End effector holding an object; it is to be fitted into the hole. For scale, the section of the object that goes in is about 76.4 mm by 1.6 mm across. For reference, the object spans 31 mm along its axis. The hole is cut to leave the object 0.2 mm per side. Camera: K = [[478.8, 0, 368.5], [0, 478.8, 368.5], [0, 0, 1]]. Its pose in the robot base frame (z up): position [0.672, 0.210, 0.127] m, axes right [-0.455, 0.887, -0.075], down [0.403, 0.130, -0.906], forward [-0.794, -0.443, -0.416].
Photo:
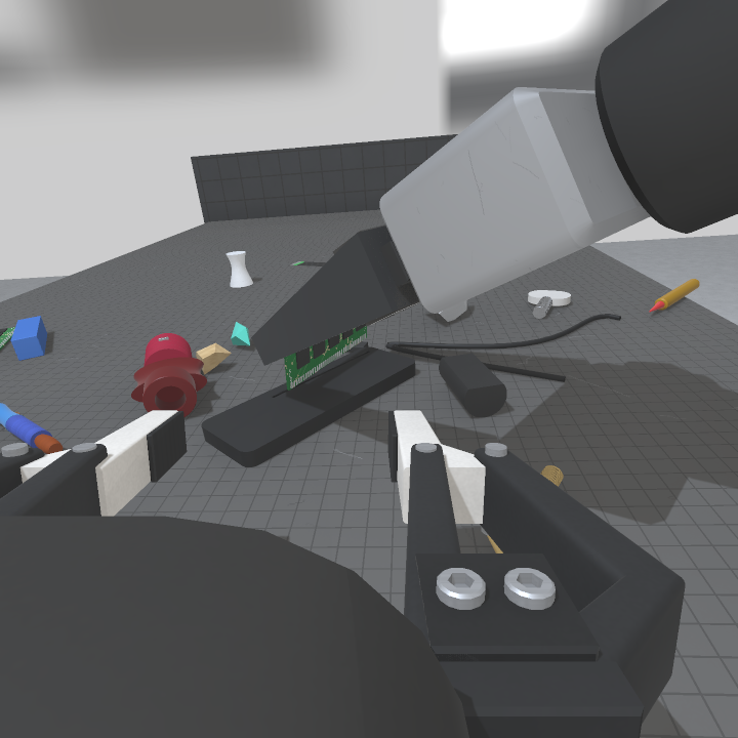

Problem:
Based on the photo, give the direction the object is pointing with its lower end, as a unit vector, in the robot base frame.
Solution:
[-0.05, -0.12, -0.99]
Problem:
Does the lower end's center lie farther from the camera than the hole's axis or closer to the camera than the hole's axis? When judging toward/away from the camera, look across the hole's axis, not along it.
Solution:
Farther
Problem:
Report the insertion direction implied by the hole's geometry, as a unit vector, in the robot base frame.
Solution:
[0.00, 0.00, -1.00]
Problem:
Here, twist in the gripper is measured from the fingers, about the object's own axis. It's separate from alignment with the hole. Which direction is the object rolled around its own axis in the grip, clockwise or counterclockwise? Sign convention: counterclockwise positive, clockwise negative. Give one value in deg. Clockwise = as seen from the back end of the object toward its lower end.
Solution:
10
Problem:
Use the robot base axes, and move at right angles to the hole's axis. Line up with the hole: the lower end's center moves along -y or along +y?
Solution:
-y
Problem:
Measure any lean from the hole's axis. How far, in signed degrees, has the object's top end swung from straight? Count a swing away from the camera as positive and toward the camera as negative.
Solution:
-6°
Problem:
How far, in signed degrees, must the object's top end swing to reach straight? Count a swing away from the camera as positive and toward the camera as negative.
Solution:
+6°
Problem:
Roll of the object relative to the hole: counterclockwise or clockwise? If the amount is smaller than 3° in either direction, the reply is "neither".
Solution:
Counterclockwise
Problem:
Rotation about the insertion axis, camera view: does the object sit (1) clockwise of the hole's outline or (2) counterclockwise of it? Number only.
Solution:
2
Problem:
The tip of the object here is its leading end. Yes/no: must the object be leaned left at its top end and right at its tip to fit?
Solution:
yes
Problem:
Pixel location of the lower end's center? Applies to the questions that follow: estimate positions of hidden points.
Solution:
(330, 361)
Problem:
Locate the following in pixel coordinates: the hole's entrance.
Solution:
(325, 371)
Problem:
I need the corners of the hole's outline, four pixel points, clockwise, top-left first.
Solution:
(273, 395), (366, 351), (369, 351), (275, 396)
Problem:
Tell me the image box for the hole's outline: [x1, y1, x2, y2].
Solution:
[273, 351, 369, 396]
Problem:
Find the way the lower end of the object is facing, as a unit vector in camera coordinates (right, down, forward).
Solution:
[-0.01, 0.86, 0.51]
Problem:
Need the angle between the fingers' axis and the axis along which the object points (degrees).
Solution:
54°
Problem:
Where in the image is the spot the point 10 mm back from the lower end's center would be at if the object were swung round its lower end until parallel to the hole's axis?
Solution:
(329, 345)
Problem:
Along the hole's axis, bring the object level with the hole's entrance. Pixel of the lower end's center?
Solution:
(331, 369)
